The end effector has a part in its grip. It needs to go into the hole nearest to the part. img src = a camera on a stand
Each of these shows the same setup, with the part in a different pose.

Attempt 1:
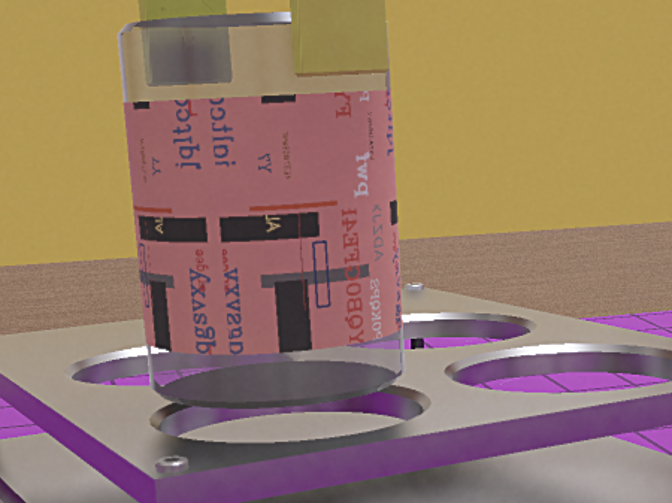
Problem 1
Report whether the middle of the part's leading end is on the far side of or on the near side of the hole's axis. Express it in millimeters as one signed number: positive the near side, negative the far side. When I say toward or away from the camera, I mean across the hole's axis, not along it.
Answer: -3.4
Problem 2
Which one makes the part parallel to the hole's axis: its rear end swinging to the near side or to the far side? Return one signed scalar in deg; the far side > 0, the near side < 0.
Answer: 0
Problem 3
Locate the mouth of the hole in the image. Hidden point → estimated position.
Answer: [291, 408]
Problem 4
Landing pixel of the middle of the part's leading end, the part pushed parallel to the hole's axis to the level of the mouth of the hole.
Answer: [280, 406]

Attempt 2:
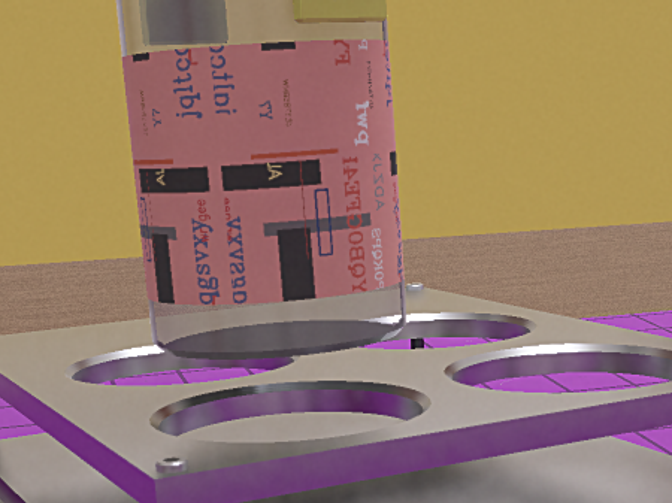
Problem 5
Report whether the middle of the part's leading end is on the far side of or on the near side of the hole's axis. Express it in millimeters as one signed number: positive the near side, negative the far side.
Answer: -6.2
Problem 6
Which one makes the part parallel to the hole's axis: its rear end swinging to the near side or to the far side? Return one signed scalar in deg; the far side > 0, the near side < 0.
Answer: -1
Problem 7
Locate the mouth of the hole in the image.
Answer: [291, 408]
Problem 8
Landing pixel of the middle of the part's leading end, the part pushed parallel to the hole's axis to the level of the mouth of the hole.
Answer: [285, 403]

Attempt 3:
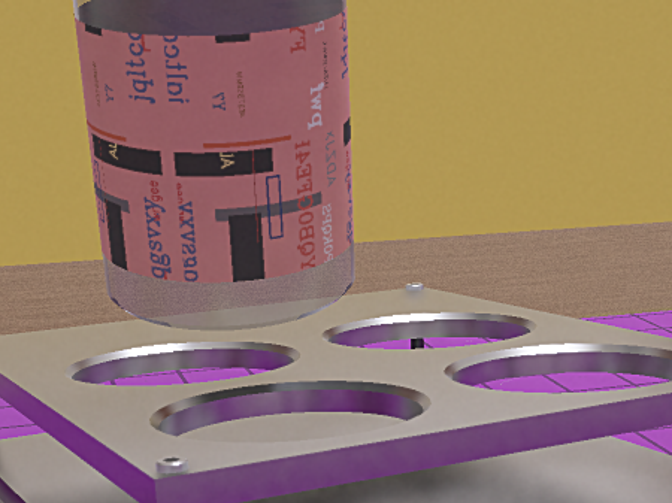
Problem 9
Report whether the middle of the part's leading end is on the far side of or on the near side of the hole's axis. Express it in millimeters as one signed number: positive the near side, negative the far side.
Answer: -20.6
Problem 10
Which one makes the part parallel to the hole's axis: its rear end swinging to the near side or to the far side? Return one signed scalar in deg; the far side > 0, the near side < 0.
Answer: 14
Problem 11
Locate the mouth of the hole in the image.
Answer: [291, 408]
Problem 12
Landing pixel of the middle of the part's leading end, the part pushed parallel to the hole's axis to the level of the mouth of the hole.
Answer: [240, 395]

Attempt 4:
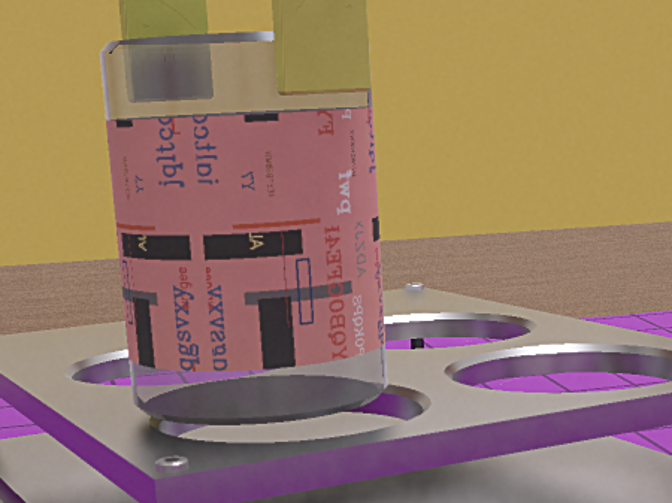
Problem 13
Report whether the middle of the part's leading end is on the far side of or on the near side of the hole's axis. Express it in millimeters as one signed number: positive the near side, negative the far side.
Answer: -4.5
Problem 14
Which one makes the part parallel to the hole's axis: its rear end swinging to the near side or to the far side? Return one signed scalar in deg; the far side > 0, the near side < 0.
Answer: 0
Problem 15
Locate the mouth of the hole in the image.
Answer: [291, 408]
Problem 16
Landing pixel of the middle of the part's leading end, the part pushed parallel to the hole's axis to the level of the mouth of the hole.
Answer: [262, 406]

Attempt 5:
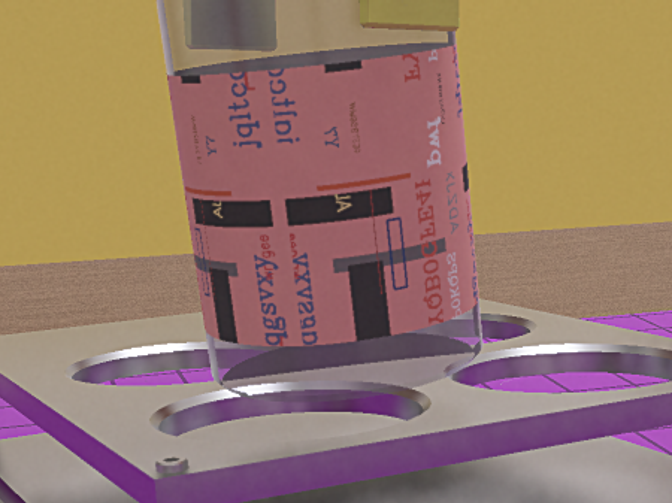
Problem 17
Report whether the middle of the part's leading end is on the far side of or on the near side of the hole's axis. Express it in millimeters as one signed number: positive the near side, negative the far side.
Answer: 18.8
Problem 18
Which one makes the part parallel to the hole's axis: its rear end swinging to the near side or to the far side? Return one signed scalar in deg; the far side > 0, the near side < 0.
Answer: 4
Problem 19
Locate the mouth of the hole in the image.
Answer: [291, 408]
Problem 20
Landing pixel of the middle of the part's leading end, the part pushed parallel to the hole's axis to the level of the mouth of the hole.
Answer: [352, 422]

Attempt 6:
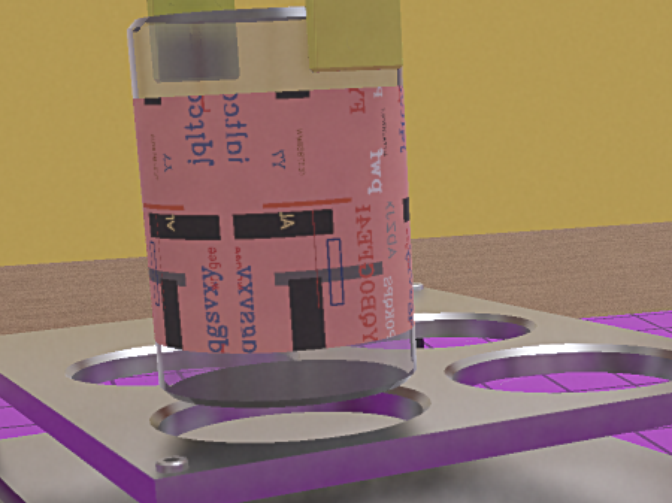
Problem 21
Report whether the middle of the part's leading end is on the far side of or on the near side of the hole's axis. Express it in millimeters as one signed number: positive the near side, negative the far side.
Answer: 0.0
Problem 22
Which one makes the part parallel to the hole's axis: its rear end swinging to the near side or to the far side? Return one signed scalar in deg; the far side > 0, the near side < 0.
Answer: 0
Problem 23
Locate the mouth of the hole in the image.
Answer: [291, 408]
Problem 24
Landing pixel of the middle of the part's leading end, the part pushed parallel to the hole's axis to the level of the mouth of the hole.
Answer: [291, 408]

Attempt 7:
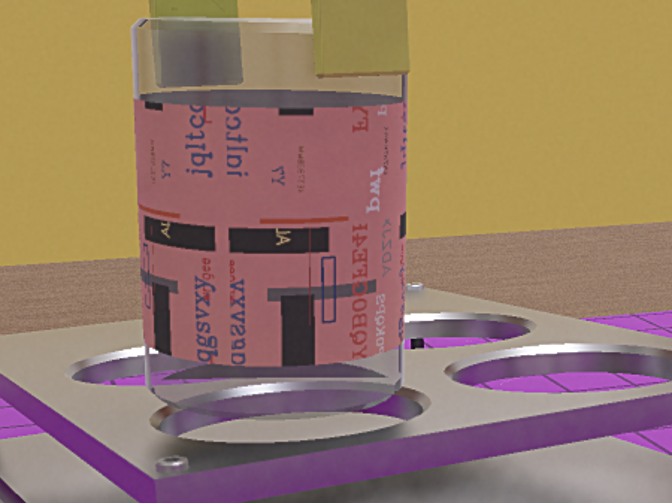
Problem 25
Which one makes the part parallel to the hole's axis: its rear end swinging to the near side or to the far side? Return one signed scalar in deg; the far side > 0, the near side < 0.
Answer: 4
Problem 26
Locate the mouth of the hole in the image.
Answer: [291, 408]
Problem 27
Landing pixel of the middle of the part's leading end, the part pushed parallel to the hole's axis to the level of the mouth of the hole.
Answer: [277, 409]

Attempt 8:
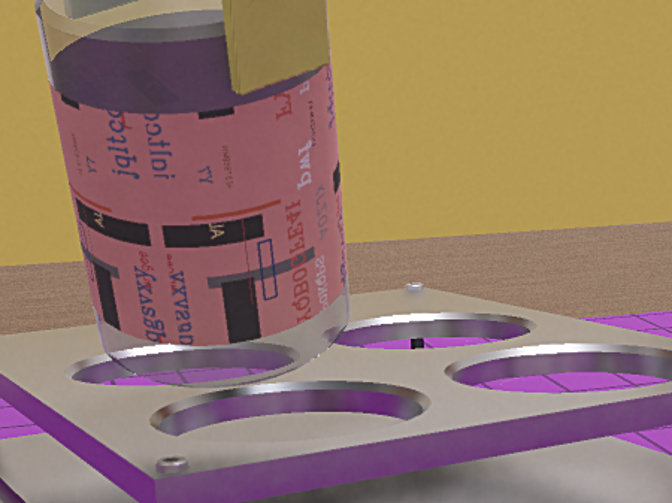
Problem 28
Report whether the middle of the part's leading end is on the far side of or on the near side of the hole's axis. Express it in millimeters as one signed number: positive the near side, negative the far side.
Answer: -13.7
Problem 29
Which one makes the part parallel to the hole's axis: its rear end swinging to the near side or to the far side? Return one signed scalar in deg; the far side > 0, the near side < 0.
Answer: 22
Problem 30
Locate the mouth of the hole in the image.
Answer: [291, 408]
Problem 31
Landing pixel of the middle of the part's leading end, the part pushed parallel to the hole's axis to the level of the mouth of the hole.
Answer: [232, 401]
